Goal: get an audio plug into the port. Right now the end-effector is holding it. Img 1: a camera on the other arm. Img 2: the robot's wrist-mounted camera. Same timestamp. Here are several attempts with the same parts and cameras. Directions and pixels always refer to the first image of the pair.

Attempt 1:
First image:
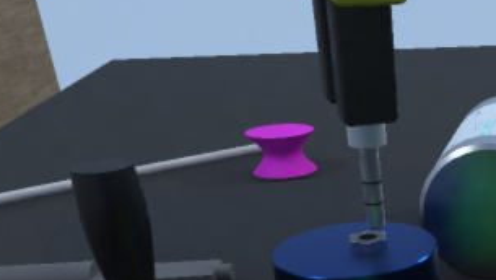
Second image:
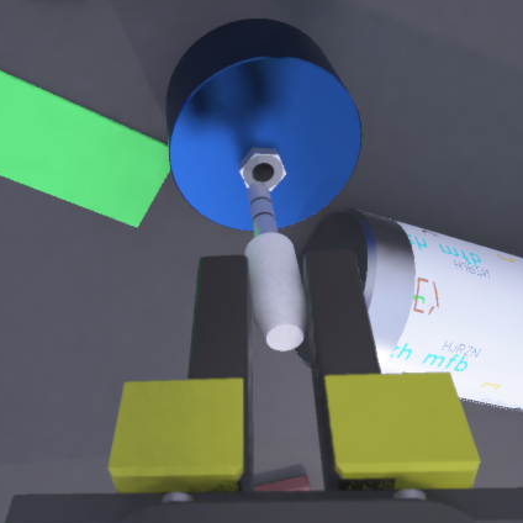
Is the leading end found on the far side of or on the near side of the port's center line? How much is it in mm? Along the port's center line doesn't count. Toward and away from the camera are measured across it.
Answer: 1.7 mm to the near side

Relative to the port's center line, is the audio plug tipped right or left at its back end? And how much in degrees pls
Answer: 0°
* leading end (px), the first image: (376, 227)
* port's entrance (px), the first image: (368, 237)

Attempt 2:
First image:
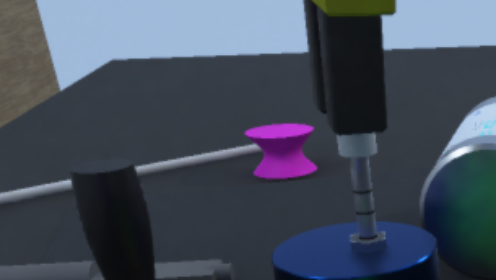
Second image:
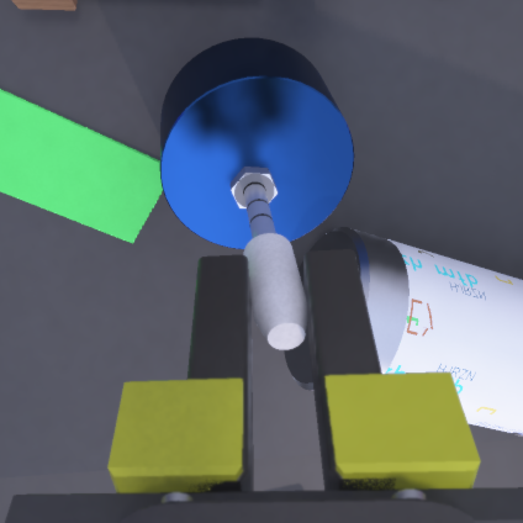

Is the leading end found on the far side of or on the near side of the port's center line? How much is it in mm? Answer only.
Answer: 0.0 mm

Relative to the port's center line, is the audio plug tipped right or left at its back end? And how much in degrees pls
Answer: 0°
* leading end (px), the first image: (368, 236)
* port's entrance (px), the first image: (368, 237)

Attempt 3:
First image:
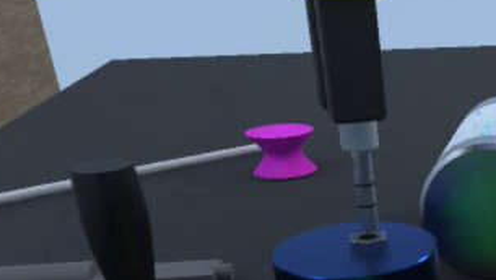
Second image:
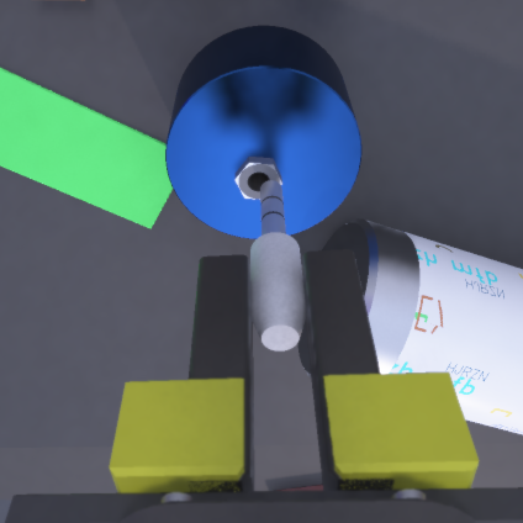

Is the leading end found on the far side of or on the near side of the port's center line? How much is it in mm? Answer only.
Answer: 3.6 mm to the far side

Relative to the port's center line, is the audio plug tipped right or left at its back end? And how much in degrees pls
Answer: 0°
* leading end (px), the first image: (369, 229)
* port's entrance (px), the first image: (368, 237)

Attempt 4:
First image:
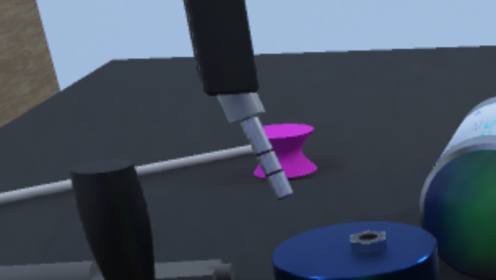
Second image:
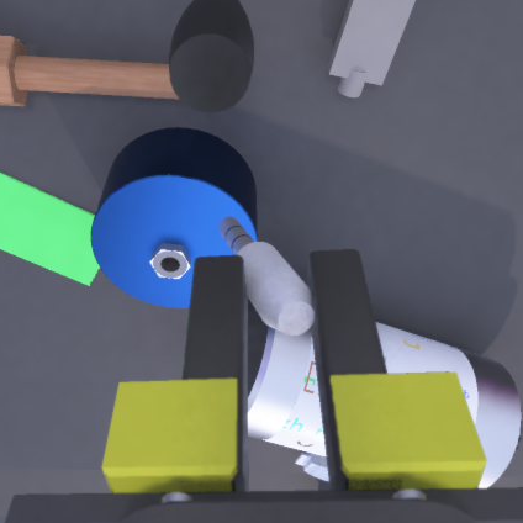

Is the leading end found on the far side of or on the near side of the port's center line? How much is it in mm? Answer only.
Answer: 18.5 mm to the far side

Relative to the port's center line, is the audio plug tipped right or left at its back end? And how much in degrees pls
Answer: 17° left
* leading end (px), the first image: (285, 198)
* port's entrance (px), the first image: (368, 237)

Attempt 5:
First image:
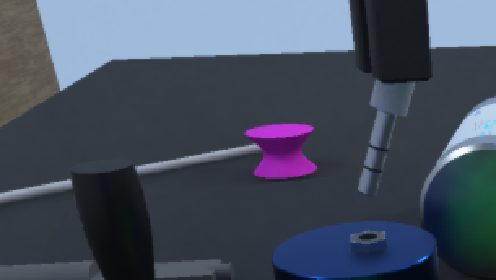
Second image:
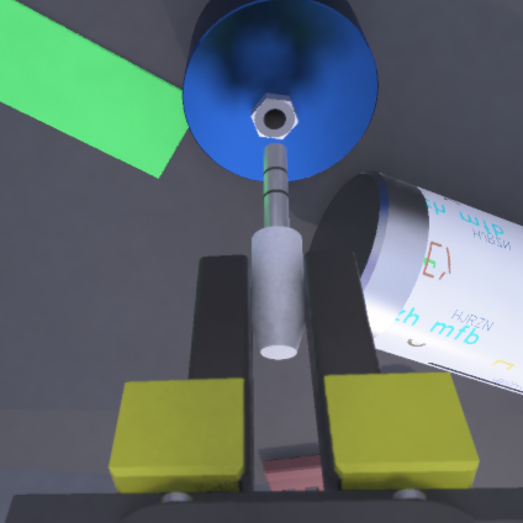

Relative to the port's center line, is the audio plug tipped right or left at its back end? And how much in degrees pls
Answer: 20° right
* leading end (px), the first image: (366, 194)
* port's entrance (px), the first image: (368, 237)

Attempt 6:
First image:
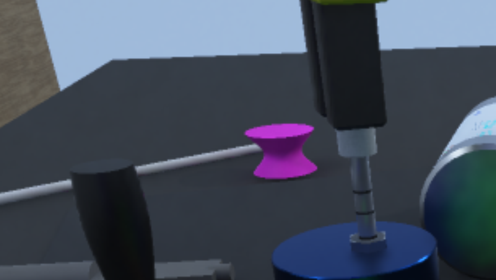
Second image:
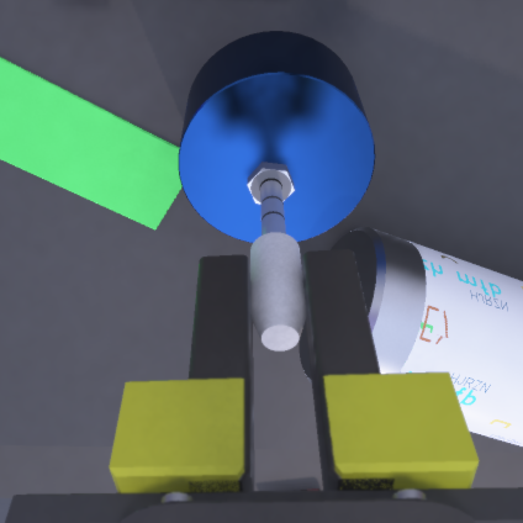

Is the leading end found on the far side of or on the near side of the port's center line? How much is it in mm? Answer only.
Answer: 0.0 mm

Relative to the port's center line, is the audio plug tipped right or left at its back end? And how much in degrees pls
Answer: 0°
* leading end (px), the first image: (367, 236)
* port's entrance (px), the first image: (368, 237)
